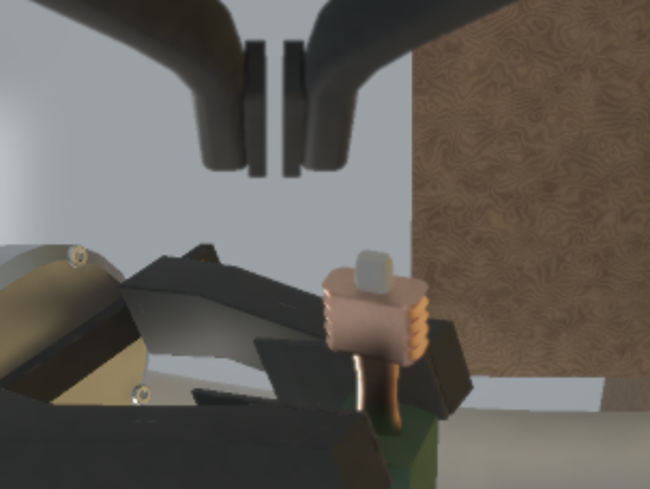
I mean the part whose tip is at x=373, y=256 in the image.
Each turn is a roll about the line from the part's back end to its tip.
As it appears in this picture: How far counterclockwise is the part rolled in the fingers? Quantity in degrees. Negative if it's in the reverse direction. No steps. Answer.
12
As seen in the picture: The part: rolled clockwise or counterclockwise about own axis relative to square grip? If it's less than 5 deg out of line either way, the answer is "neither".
Counterclockwise
